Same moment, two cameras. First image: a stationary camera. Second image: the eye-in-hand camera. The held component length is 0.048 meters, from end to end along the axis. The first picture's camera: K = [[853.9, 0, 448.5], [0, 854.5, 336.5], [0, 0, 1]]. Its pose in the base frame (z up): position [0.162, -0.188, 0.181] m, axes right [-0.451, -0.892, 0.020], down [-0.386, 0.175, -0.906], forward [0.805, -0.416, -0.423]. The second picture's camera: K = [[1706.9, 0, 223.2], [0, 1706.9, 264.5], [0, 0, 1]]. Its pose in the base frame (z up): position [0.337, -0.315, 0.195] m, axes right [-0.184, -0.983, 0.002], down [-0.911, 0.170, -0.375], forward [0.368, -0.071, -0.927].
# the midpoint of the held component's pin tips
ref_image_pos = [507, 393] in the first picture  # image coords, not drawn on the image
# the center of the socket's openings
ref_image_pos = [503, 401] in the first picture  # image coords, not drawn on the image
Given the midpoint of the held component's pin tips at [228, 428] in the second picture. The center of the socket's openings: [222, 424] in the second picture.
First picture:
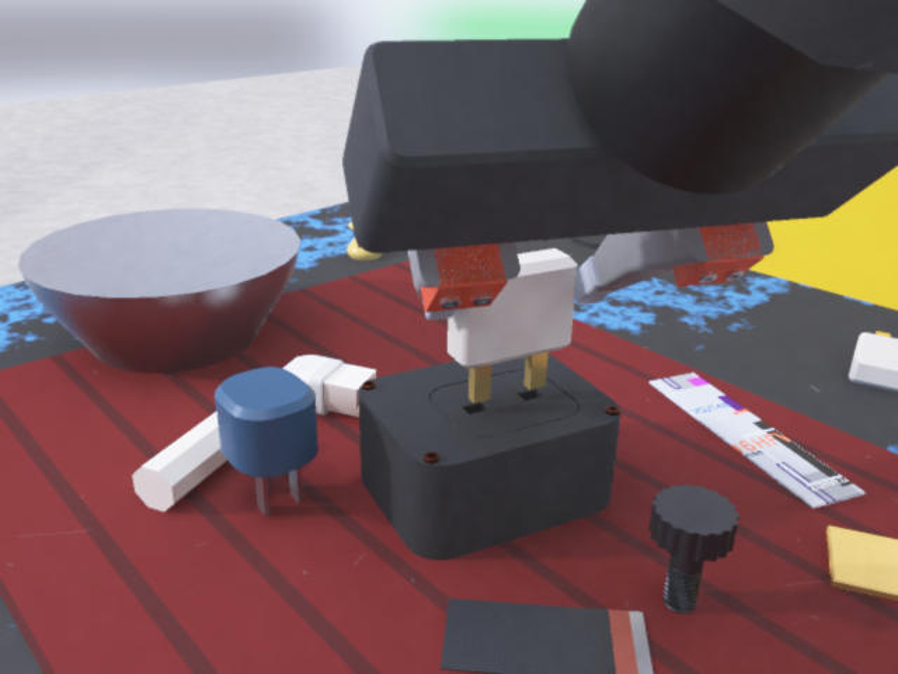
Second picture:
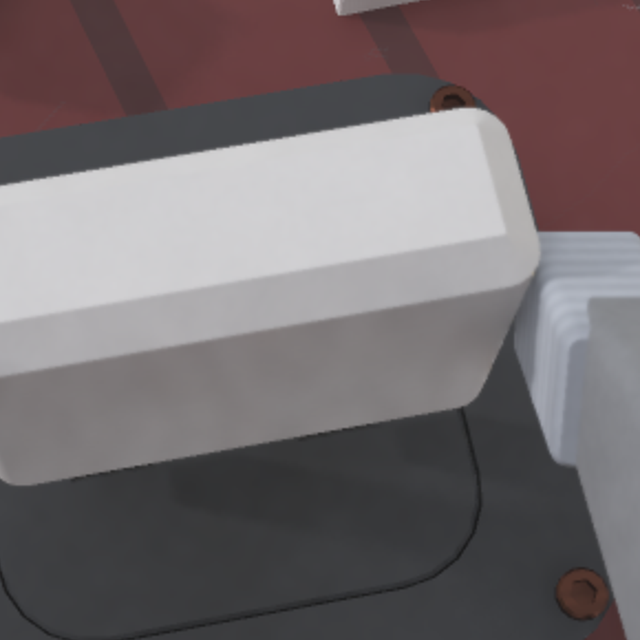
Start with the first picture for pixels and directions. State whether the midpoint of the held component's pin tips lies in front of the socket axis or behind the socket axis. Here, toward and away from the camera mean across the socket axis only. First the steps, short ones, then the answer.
The first picture: bottom at [507, 393], socket at [503, 401]
The second picture: bottom at [228, 428], socket at [222, 424]
Let g be the gap along the axis, d the offset away from the first picture's camera, and s the offset to the right in the first picture
s ≈ 1.1 mm
In the first picture it looks 2.7 mm out along the axis: 0.87 g + 0.49 d = 2.7
In the second picture it looks -0.4 mm out along the axis: 0.29 g + 0.89 d - 0.34 s = -0.4
Solving: g = 3.8 mm, d = -1.3 mm
=> in front
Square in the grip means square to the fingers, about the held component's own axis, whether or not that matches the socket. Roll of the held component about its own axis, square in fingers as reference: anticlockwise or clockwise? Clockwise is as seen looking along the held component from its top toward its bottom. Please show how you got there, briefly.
Across its bottom, its midline runs from [471, 402] to [542, 385]
Square in the fingers, that would run from [468, 398] to [545, 388]
So it's rolled about 10° anticlockwise
=> anticlockwise
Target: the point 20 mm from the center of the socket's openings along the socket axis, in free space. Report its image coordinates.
[506, 349]
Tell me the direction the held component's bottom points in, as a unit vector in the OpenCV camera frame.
[-0.02, 0.91, 0.42]
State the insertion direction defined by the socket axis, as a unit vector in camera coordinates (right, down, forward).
[-0.02, 0.91, 0.42]
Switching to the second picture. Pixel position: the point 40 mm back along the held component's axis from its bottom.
[230, 270]
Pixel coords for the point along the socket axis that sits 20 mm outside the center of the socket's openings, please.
[222, 357]
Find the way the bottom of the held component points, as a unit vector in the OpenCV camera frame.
[0.00, 0.38, 0.93]
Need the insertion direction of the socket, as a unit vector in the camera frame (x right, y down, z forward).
[0.00, 0.38, 0.93]
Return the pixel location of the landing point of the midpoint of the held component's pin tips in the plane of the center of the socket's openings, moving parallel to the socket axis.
[228, 439]
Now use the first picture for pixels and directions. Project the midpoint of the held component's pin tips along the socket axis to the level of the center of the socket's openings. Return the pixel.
[506, 402]
